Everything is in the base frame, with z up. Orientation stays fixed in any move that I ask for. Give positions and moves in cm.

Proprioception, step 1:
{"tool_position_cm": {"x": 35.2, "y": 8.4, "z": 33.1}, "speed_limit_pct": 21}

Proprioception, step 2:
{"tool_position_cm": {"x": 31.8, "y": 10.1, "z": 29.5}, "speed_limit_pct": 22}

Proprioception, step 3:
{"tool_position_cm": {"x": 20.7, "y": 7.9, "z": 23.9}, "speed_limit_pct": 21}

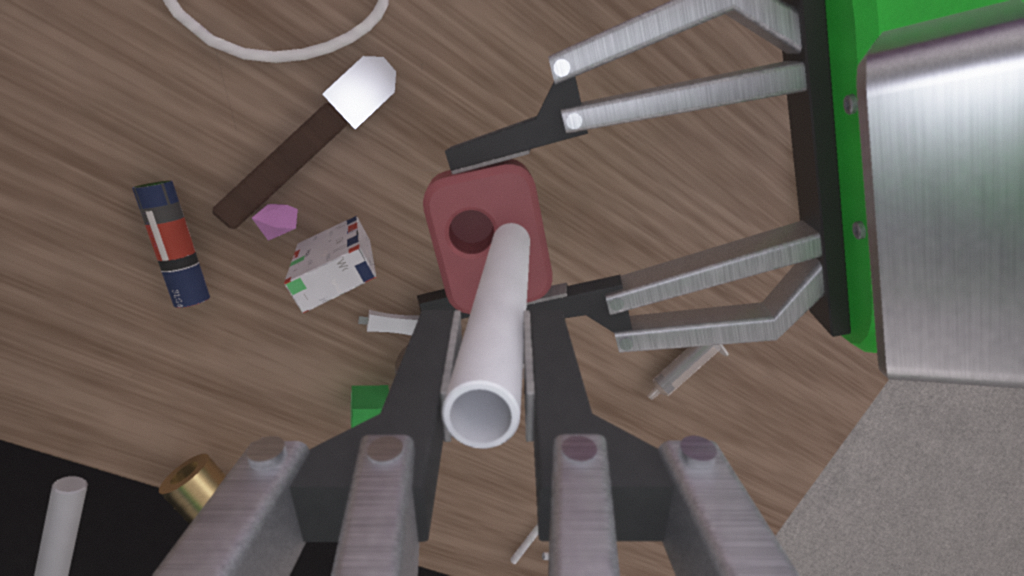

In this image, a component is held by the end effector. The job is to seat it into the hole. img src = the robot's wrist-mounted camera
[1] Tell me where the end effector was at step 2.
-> {"x": 31.8, "y": 10.1, "z": 29.5}

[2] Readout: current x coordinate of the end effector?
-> 20.7 cm
